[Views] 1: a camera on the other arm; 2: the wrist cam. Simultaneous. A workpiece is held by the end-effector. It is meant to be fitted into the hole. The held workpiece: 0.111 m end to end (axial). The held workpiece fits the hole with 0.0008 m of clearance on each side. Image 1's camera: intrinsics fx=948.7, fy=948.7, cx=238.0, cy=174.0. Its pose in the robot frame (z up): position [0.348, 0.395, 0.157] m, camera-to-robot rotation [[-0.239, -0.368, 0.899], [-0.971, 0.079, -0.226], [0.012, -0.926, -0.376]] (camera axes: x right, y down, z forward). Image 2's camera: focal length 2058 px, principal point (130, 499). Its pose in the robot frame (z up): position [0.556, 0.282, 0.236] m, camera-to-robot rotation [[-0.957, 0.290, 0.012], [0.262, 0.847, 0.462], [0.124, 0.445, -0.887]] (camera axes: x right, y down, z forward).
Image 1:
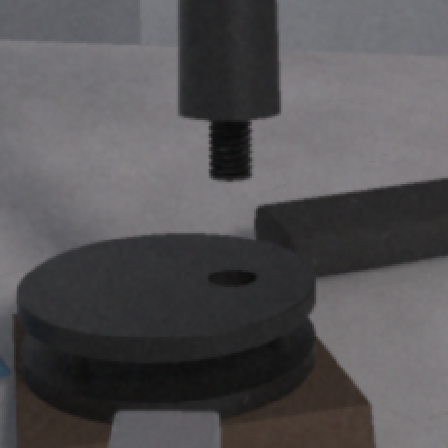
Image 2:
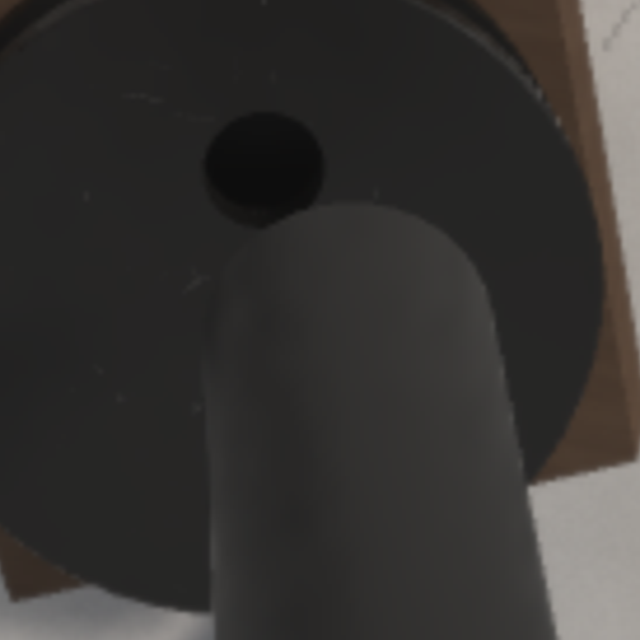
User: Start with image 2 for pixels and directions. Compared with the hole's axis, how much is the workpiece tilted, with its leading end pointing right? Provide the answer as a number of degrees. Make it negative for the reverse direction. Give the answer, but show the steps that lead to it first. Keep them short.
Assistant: Leading end at (339, 270)
50 mm back along its center line: (375, 574)
If it were straight, that would be at (399, 581)
The difference has a component of 23.2 px left
At about 16.25 px/mm, that's 23.2 / 16.25 = 1.4 mm
Its back end leans asin(1.4 / 50) = 2° that way, so its leading end points right
Answer: 2
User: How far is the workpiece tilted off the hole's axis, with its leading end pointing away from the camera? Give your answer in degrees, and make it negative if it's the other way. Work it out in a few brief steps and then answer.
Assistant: Leading end at (339, 270)
50 mm back along its center line: (375, 574)
If it were straight, that would be at (399, 581)
The difference has a component of 10.5 px closer to the camera
At about 13.78 px/mm, that's 10.5 / 13.78 = 0.8 mm
Its back end leans asin(0.8 / 50) = 1° that way, so its leading end points farther from the camera
Answer: 1
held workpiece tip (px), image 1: (230, 177)
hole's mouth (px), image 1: (232, 278)
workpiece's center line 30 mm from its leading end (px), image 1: (228, 40)
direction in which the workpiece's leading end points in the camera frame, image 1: [0.01, 0.98, 0.21]
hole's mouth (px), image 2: (263, 170)
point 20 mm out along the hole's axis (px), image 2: (273, 250)
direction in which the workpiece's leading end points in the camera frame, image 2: [0.04, -0.47, 0.88]
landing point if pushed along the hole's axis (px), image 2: (318, 166)
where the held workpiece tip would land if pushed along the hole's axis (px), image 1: (233, 285)
